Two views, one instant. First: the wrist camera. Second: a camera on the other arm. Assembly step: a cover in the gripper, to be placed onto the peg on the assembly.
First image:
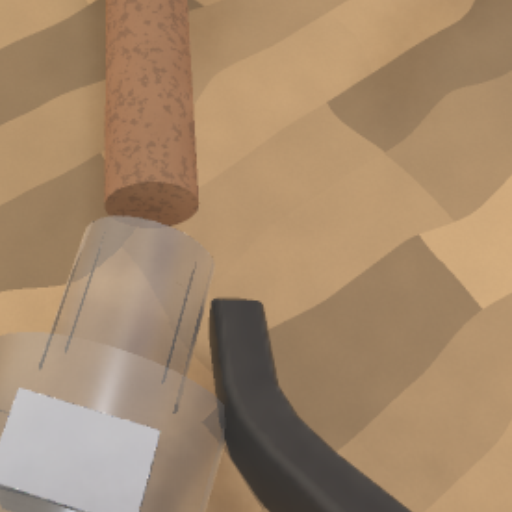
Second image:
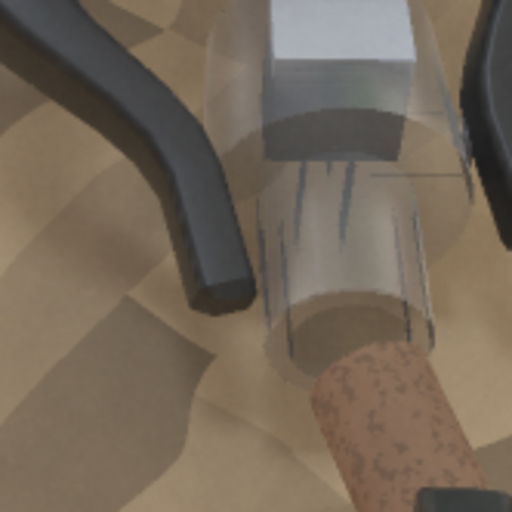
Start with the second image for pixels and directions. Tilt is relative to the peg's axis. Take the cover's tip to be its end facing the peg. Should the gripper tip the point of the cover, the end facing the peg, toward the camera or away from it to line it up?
Away from it
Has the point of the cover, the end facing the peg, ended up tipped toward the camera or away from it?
Toward the camera
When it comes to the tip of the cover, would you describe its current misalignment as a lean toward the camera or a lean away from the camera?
Toward
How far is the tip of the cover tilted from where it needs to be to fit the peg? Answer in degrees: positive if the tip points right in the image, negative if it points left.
-15°
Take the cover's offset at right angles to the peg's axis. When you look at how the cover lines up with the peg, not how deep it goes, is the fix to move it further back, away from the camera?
No
